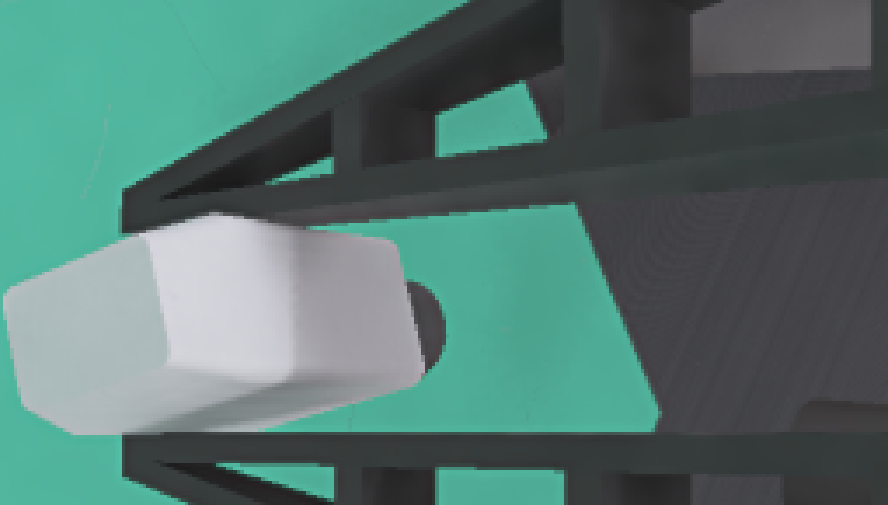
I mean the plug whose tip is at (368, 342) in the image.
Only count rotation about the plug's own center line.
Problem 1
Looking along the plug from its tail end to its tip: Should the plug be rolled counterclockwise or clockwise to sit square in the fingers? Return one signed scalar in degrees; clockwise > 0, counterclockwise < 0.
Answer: 14
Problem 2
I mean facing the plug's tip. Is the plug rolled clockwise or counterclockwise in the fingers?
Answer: clockwise
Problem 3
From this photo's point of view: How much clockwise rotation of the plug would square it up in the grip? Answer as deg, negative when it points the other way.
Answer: 14
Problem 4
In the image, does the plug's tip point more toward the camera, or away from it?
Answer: away
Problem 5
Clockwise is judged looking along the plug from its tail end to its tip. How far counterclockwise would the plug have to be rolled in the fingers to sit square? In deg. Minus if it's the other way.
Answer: -14
